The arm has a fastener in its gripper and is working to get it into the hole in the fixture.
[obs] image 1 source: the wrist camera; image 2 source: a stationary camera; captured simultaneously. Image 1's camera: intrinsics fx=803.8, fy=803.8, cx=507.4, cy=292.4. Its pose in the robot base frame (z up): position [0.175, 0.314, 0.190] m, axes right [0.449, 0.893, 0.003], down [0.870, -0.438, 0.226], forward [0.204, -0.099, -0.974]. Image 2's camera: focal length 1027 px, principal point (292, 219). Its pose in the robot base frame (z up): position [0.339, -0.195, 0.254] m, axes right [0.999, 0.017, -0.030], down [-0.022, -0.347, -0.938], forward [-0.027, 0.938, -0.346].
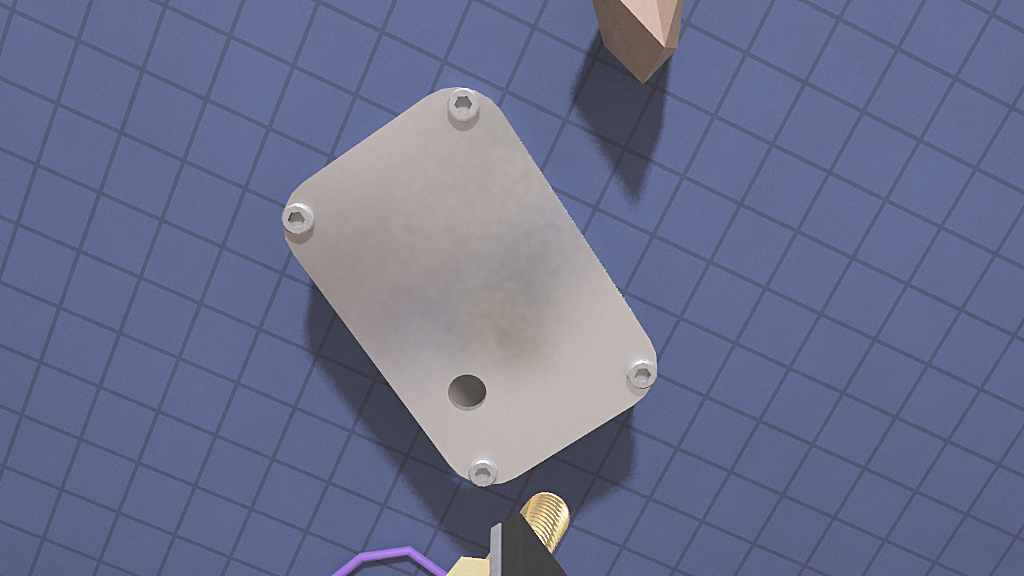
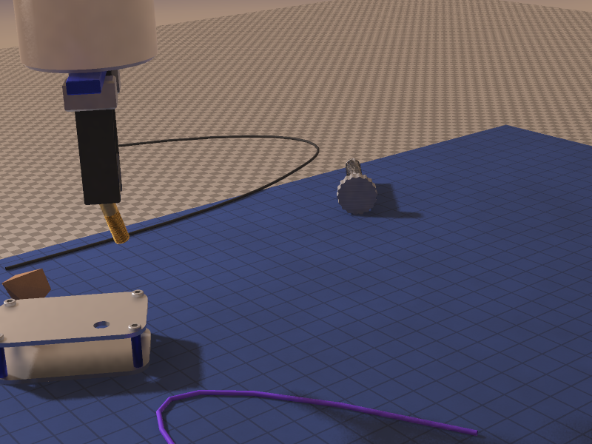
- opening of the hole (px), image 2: (101, 324)
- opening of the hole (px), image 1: (467, 392)
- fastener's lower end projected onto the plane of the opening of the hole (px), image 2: (129, 314)
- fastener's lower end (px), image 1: (548, 513)
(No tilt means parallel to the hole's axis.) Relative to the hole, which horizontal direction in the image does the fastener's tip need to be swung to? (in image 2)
Left
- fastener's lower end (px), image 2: (122, 239)
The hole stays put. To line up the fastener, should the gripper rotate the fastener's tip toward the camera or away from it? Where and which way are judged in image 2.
Rotate the tip 12° toward the camera.
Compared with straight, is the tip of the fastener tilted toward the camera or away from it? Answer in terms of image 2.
The tip is tilted 12° away from the camera.
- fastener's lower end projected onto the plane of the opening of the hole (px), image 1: (538, 418)
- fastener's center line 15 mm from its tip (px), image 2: (112, 216)
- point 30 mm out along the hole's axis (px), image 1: (459, 449)
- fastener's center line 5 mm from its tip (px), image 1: (539, 525)
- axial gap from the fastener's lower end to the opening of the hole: 42 mm
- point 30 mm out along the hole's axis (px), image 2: (96, 271)
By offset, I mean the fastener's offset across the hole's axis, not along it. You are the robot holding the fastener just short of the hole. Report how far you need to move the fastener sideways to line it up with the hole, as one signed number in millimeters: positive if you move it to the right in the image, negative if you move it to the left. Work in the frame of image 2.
-15 mm
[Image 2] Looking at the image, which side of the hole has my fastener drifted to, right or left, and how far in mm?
Right, 15 mm
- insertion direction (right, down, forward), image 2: [0.03, 0.94, 0.35]
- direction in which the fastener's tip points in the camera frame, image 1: [0.31, -0.15, 0.94]
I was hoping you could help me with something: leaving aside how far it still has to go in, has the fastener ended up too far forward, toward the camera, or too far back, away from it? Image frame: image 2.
back
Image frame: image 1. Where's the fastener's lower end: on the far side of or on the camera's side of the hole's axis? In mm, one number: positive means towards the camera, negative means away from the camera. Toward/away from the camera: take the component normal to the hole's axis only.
-6
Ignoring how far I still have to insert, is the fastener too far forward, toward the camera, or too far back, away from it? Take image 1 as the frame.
It's too far back.
